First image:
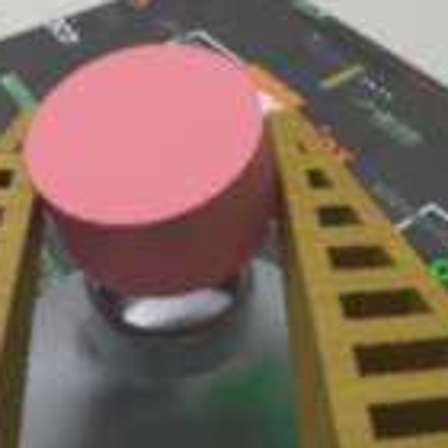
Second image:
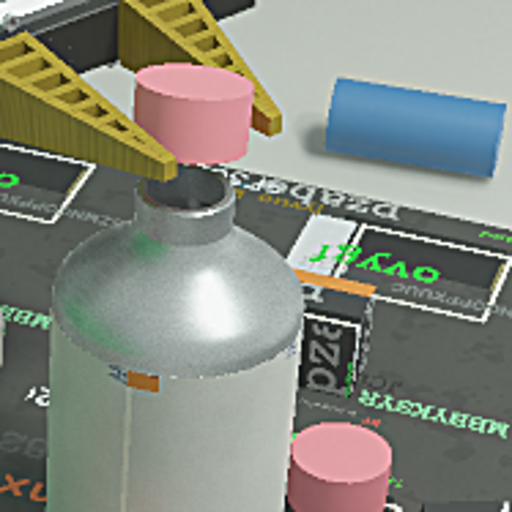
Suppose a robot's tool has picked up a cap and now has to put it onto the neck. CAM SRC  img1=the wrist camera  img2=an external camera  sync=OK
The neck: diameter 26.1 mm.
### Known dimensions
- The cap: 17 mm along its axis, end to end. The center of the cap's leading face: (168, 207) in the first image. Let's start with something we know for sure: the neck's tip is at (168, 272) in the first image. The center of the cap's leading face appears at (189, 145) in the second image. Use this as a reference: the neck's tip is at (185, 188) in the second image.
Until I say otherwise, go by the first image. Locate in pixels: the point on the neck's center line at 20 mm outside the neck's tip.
(162, 175)
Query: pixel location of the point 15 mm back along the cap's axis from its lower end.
(145, 136)
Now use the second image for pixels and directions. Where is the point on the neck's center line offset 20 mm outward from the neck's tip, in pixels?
(190, 121)
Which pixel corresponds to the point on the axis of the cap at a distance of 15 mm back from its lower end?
(194, 89)
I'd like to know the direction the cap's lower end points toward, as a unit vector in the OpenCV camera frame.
[-0.10, 0.87, 0.49]
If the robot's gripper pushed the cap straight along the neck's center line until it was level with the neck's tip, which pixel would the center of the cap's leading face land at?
(186, 190)
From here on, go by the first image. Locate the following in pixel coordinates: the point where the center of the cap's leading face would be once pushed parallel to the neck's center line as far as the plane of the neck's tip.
(172, 269)
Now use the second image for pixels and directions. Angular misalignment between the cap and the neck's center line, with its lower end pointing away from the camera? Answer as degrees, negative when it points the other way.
-12
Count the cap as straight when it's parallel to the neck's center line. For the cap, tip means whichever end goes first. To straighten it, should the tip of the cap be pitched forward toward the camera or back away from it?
The tip should be pitched back away from the camera.
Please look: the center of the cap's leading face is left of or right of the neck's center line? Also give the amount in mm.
0 mm
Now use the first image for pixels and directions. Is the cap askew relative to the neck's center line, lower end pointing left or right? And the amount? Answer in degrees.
Right, 9°
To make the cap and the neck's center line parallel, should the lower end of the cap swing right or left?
Left
